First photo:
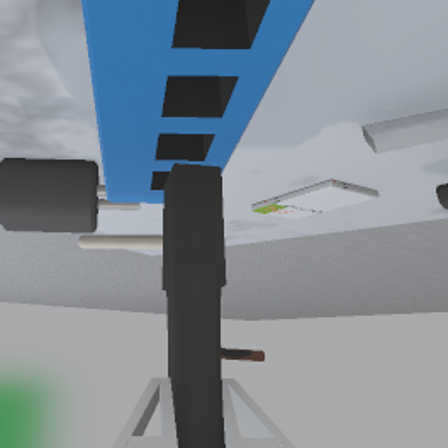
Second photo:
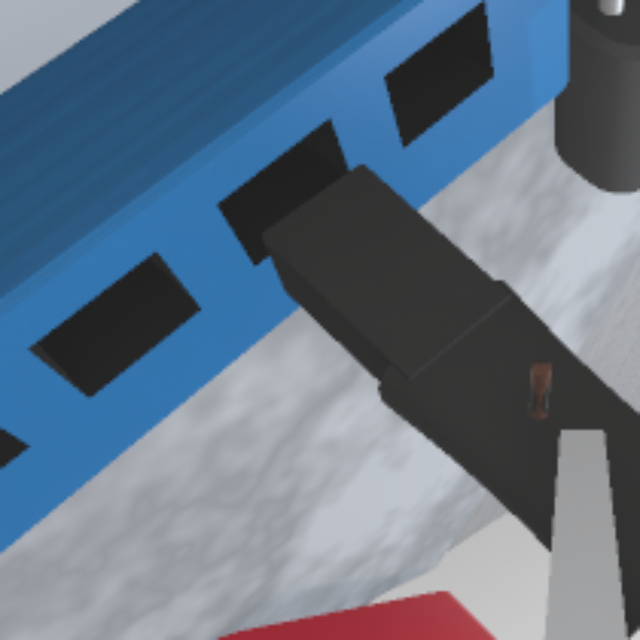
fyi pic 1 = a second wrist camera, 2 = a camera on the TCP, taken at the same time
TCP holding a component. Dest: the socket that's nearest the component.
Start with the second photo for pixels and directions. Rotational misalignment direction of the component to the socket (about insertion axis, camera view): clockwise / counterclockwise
clockwise
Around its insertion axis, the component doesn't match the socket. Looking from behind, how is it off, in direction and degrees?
Clockwise by 4.0°
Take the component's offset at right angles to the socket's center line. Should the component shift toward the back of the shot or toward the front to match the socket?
Toward the back
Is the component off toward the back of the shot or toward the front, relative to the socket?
Toward the front
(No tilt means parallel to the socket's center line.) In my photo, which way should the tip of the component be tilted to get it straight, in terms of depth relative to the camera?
Away from the camera
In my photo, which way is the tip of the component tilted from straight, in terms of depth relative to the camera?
Toward the camera
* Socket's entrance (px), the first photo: [183, 148]
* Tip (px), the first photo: [190, 175]
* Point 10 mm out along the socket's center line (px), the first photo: [184, 187]
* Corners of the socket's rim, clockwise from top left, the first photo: [158, 133], [215, 134], [204, 161], [154, 160]
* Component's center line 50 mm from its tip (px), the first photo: [193, 427]
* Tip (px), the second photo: [320, 226]
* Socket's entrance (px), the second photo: [291, 195]
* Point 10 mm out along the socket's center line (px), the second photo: [344, 242]
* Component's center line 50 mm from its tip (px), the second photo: [620, 504]
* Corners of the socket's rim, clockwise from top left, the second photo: [216, 204], [330, 117], [355, 186], [254, 267]
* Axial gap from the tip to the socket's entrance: 7.2 mm
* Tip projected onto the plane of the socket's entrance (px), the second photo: [281, 191]
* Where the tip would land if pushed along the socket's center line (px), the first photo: [189, 146]
